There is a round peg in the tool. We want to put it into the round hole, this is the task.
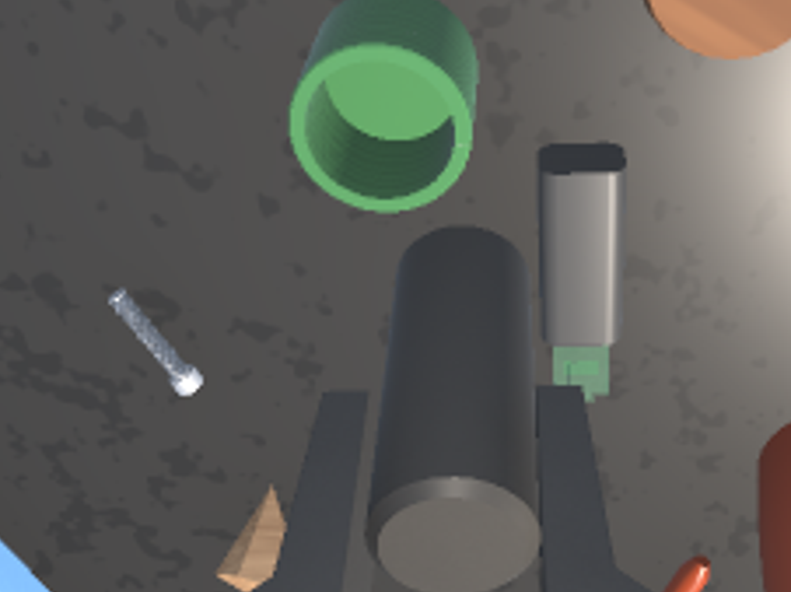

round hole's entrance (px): (379,132)
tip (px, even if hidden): (463,275)
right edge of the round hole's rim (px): (454,145)
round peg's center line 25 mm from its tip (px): (459,367)
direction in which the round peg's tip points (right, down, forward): [-0.02, -0.63, 0.78]
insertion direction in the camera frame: [0.00, -0.60, 0.80]
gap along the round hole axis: 3 mm
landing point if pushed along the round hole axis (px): (464,266)
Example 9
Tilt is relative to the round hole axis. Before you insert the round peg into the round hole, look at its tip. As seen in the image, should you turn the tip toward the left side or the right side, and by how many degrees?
The right side, 2 degrees
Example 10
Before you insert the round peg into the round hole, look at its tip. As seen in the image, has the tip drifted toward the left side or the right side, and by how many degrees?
The left side, 2 degrees
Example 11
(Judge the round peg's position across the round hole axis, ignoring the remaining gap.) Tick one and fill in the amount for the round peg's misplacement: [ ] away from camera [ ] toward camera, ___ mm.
Away from camera, 23 mm
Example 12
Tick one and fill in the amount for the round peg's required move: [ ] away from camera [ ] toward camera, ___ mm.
Toward camera, 23 mm
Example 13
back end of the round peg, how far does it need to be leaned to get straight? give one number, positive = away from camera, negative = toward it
-2°
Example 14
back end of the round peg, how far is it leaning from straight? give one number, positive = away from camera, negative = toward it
+2°
